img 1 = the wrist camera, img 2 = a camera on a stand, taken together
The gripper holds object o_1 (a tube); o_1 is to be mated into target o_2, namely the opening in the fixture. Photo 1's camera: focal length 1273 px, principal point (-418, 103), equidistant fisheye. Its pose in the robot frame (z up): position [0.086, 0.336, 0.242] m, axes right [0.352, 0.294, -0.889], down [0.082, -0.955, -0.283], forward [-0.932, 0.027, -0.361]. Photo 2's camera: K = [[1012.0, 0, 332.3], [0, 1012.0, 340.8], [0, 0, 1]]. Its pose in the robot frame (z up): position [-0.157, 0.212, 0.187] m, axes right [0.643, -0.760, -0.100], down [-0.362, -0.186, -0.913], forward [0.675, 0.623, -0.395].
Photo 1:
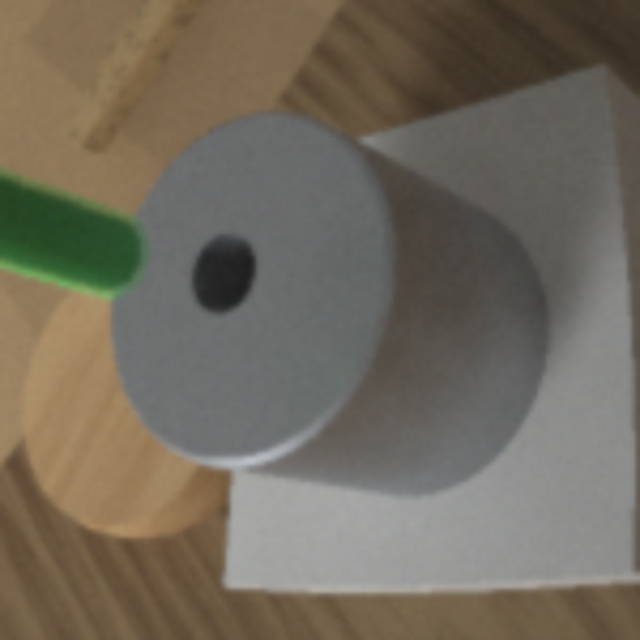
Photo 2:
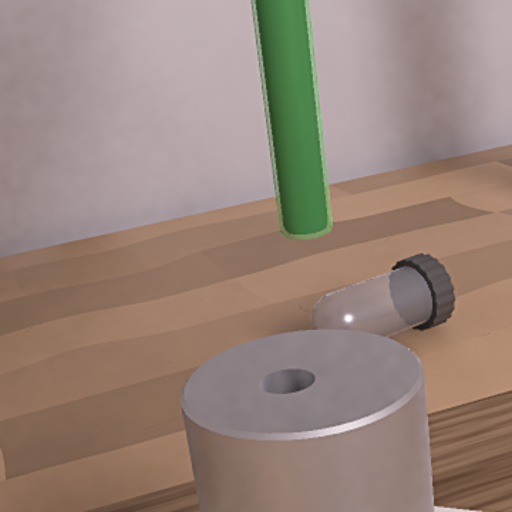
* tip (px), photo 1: (121, 258)
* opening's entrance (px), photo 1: (223, 273)
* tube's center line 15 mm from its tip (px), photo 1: (34, 229)
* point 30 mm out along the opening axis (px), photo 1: (81, 223)
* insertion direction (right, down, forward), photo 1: [0.89, 0.28, 0.36]
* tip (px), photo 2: (306, 232)
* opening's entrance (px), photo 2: (287, 381)
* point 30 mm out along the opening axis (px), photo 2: (268, 238)
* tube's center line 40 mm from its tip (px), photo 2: (281, 16)
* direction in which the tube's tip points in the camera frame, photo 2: [0.10, 0.91, 0.39]
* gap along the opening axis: 29.2 mm
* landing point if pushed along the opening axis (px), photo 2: (322, 369)
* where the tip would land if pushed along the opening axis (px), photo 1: (258, 303)
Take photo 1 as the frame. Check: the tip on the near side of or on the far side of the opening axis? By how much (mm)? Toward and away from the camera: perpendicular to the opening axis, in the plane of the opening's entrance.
near side, 7.7 mm
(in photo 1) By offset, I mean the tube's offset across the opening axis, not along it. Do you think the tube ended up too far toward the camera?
Yes
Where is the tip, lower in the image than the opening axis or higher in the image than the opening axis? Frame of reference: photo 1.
lower
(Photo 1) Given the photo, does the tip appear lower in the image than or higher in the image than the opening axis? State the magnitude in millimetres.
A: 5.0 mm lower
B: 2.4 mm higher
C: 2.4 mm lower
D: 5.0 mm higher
C
